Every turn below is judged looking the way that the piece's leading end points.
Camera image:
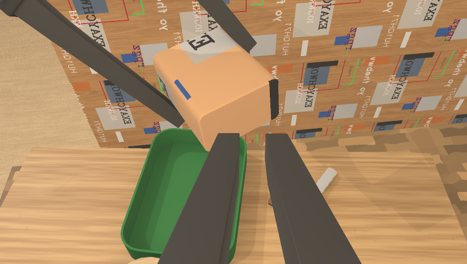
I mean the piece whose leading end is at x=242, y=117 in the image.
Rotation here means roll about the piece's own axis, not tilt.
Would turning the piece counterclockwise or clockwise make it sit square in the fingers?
Clockwise
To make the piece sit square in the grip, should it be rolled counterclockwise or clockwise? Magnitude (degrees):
Clockwise, 30.5°
